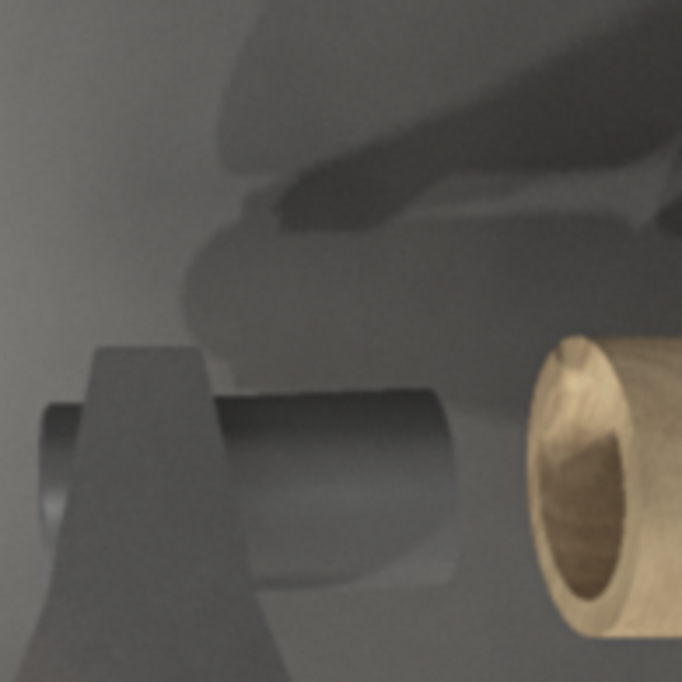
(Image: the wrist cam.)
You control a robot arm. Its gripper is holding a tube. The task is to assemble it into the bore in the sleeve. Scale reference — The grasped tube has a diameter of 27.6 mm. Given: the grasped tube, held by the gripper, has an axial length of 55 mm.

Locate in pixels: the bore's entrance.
(577, 484)
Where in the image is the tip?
(432, 484)
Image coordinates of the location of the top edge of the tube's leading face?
(425, 387)
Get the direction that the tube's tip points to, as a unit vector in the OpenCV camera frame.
[1.00, -0.04, 0.00]
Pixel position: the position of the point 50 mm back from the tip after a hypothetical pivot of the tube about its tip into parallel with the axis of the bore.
(80, 485)
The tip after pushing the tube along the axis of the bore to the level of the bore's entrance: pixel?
(578, 484)
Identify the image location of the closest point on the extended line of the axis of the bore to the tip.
(431, 484)
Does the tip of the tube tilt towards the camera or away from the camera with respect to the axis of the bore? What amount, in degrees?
Towards, 0.5 deg
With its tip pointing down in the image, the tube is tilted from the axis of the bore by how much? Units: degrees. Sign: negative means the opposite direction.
-2.2
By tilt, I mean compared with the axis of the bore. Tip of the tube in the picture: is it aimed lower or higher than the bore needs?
higher
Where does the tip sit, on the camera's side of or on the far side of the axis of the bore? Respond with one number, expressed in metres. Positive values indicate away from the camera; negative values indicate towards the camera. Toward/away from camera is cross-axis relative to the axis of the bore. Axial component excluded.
-0.0006
